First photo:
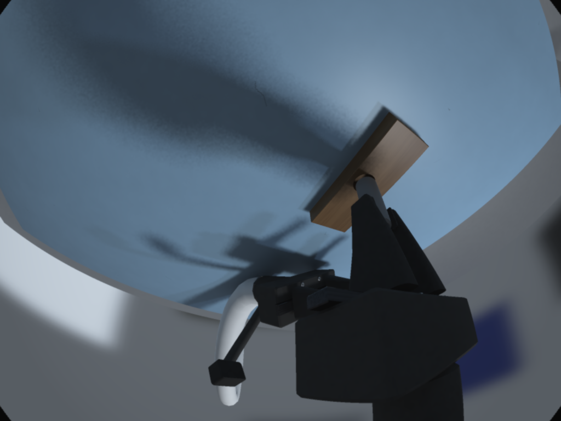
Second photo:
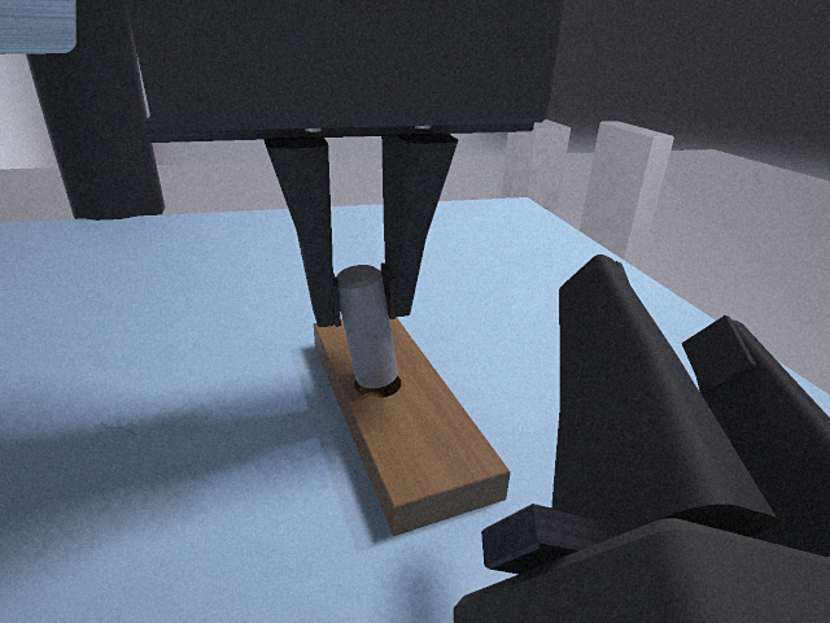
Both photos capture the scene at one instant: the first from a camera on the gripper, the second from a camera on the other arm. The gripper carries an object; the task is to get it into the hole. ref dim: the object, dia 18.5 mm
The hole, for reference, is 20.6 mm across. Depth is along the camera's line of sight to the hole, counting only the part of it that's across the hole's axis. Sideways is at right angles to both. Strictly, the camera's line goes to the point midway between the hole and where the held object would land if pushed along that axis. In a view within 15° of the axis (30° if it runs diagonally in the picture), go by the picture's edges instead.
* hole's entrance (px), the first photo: (364,183)
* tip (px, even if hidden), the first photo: (365,184)
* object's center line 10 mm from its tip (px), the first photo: (368,191)
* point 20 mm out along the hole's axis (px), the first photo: (371,199)
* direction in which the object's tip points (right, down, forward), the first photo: [0.11, -0.67, 0.73]
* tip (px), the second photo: (377,377)
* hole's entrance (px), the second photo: (377,383)
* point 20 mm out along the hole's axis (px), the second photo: (377,344)
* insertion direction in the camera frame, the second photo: [-0.03, 0.88, 0.48]
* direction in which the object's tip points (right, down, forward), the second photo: [0.12, 0.85, 0.51]
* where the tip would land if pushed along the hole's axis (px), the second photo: (377,382)
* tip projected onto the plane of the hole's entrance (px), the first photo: (364,182)

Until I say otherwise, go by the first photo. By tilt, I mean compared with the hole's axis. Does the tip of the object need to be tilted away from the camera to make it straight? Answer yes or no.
no

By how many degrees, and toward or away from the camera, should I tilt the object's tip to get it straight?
8 degrees, toward the camera.

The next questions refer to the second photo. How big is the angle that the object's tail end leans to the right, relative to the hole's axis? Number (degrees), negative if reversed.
-8

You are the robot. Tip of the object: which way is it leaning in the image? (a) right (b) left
a
